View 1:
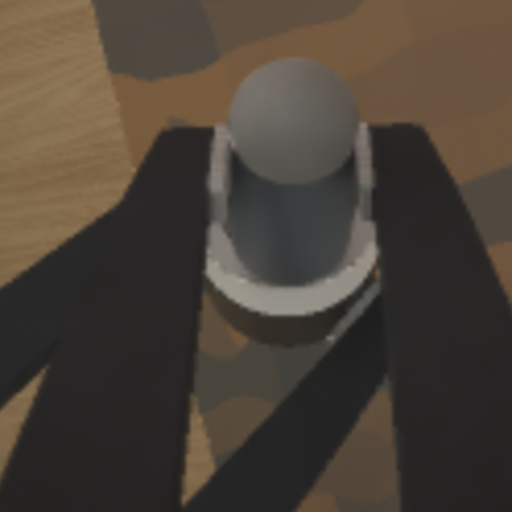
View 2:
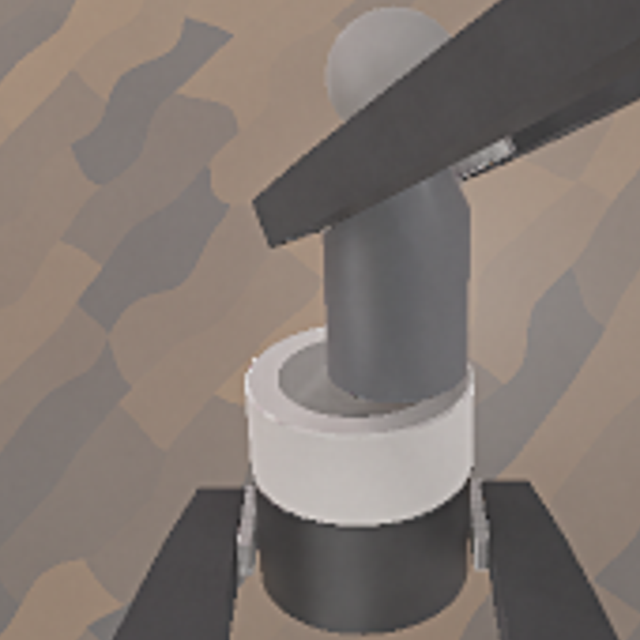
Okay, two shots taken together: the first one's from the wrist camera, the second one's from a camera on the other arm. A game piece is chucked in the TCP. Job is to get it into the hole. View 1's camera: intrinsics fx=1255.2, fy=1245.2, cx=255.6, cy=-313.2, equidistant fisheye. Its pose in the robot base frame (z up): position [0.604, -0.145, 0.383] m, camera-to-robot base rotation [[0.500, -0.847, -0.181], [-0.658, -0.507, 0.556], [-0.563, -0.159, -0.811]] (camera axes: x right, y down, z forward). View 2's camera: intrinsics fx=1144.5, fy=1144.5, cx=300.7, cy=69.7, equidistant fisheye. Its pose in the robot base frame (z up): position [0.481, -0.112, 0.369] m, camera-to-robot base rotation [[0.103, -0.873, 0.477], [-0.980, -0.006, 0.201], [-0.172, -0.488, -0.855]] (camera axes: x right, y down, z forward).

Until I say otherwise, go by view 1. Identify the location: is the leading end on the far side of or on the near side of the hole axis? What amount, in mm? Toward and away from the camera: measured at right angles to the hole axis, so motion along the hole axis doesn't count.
6.3 mm to the near side
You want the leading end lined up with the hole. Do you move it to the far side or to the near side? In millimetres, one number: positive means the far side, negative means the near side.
6.3
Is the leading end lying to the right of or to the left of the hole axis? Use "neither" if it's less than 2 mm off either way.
neither
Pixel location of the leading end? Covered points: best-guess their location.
(290, 233)
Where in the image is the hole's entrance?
(286, 199)
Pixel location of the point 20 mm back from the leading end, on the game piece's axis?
(292, 175)
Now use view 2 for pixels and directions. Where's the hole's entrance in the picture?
(359, 374)
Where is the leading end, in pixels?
(397, 370)
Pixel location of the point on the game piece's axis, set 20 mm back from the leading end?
(396, 211)
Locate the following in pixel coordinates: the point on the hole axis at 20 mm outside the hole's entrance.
(354, 223)
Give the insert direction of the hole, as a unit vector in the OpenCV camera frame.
[0.05, 0.96, 0.26]
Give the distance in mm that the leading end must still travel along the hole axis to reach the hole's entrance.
2.9 mm
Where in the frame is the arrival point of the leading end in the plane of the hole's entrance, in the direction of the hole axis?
(397, 391)
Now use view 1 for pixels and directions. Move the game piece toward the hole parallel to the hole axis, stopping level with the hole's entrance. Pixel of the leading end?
(291, 240)
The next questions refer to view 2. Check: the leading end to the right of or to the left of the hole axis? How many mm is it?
4.5 mm right
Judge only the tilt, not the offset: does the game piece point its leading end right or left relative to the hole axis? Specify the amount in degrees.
1° left
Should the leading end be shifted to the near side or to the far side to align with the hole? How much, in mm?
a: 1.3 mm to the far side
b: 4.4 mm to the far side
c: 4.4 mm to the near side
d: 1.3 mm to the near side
b
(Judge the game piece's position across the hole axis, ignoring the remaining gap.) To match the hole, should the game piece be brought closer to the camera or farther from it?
Farther
